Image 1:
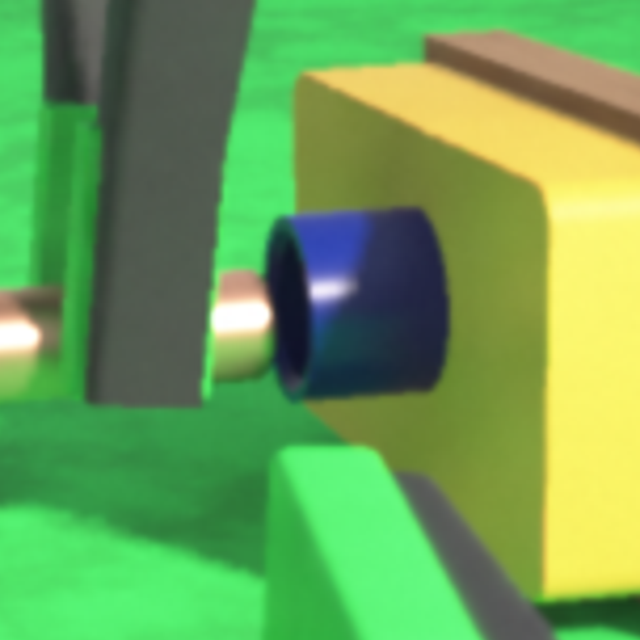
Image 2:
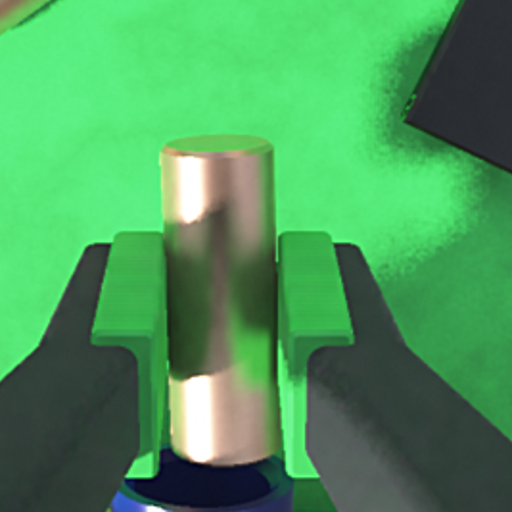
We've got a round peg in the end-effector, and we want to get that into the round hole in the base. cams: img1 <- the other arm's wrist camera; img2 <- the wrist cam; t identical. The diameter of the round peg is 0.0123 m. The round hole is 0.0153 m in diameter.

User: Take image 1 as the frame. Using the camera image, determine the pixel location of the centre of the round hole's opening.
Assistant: (287, 309)
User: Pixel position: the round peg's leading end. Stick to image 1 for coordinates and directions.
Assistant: (259, 324)
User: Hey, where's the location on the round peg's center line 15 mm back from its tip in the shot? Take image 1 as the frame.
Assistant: (126, 335)
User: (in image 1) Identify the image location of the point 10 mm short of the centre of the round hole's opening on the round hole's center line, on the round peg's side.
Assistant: (197, 316)
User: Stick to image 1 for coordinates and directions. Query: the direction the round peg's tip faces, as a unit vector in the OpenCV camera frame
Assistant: [0.98, -0.09, 0.16]
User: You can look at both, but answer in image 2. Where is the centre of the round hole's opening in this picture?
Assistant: (202, 474)
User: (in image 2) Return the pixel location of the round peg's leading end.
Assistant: (226, 448)
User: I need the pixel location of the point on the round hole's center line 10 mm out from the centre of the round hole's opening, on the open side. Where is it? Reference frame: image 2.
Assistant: (203, 389)
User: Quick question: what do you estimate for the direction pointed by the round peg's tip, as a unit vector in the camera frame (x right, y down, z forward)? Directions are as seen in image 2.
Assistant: [0.03, 0.97, 0.22]
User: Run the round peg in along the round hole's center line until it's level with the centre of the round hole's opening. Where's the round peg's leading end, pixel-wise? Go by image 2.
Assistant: (226, 468)
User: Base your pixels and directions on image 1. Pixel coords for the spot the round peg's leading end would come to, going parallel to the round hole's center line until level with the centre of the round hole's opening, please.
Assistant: (280, 322)
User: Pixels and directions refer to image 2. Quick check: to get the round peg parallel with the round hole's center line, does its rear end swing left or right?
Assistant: Right
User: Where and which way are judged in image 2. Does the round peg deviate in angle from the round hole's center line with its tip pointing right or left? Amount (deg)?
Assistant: 2.6° right
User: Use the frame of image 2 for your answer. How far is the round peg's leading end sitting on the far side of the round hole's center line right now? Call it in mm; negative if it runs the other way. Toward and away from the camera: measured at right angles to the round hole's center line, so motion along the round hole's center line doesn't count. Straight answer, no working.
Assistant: 2.0
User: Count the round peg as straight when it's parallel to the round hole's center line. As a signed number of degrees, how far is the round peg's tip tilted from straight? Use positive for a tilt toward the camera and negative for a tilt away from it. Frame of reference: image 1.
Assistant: -2.6°
